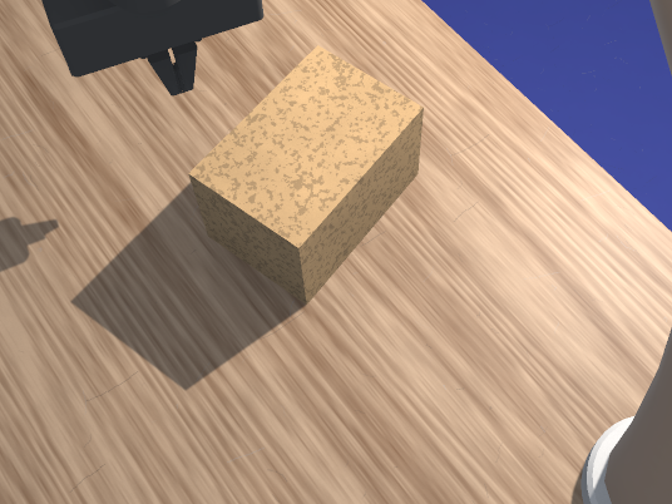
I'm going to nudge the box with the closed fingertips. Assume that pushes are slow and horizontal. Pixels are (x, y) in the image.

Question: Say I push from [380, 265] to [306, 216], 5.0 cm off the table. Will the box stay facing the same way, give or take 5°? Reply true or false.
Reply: false
